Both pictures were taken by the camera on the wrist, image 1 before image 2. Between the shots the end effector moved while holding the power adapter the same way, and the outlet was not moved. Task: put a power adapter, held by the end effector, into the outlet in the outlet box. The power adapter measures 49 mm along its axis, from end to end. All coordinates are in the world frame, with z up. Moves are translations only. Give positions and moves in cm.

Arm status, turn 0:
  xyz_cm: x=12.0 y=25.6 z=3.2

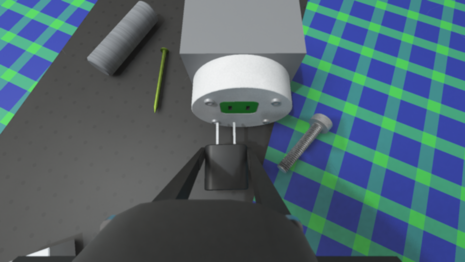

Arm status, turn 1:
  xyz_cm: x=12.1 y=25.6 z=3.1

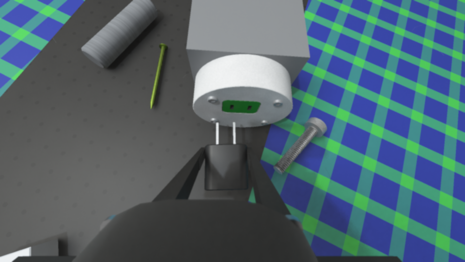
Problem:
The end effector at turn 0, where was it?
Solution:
x=12.0 y=25.6 z=3.2
